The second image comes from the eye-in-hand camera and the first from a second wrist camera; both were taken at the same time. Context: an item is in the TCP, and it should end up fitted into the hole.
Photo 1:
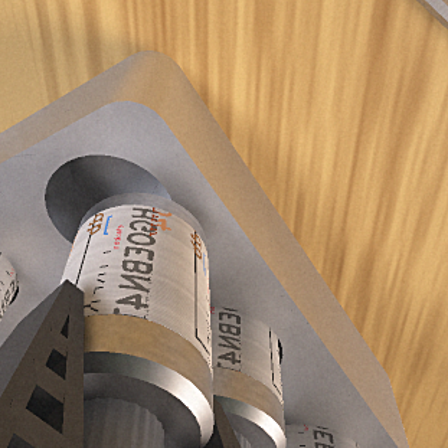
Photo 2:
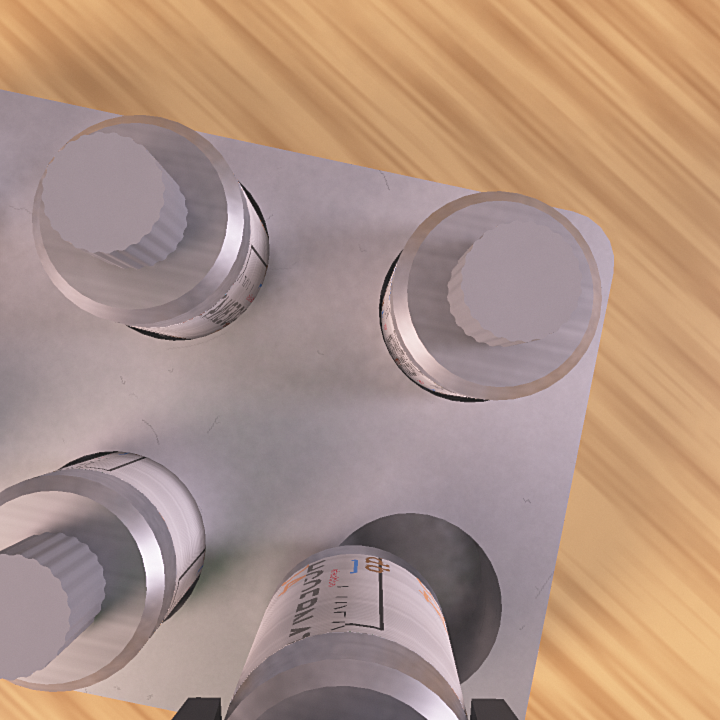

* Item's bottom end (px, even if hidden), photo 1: (142, 239)
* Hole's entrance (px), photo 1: (108, 210)
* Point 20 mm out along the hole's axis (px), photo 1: (85, 273)
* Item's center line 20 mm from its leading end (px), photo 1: (132, 307)
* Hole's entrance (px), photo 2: (409, 606)
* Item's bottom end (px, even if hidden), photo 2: (354, 629)
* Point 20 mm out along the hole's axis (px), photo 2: (421, 651)
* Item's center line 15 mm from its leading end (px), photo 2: (351, 674)
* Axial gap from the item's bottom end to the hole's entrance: 3.4 mm
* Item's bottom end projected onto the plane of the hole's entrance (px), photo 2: (354, 622)
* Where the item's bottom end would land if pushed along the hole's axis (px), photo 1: (144, 230)
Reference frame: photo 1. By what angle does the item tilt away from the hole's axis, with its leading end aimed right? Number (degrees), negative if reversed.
-4
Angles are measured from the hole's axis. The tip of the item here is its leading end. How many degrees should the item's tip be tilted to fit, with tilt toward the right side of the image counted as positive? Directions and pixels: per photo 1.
4°
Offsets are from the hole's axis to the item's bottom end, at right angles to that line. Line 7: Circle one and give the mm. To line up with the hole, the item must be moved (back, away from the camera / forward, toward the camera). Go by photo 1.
Forward, toward the camera, 2.4 mm
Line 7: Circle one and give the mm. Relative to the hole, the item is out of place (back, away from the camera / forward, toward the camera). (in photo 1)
Back, away from the camera, 2.4 mm
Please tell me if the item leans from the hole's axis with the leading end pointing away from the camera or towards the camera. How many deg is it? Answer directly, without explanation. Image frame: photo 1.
3 degrees away
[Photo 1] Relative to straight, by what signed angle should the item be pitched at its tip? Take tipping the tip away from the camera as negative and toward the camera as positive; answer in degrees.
+3°
